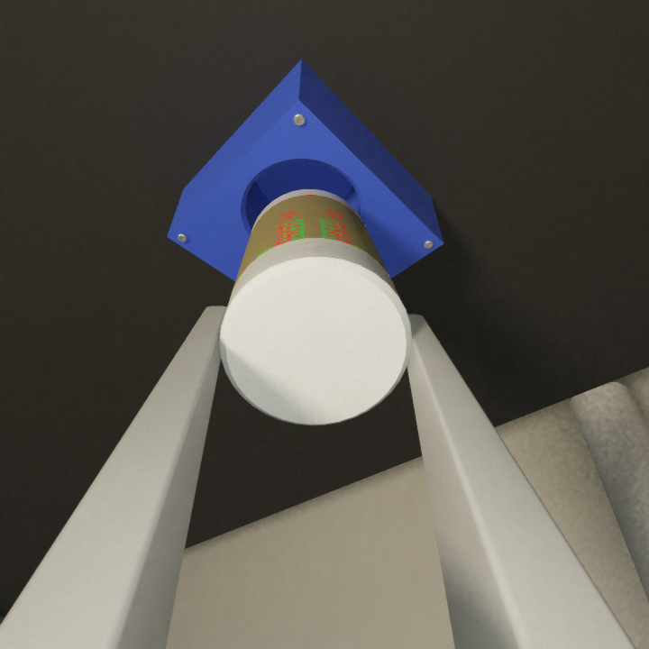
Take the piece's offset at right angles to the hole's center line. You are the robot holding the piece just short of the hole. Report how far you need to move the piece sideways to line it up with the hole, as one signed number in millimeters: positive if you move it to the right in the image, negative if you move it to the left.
-4 mm
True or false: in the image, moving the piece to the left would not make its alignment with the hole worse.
True
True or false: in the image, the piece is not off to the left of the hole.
True
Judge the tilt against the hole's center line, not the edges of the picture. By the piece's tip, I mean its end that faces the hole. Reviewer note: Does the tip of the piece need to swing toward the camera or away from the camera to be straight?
The tip needs to swing 22° toward the camera.
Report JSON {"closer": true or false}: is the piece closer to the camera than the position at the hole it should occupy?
{"closer": false}
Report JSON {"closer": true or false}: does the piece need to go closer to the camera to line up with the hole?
{"closer": true}
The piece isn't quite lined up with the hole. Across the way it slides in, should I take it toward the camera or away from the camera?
toward
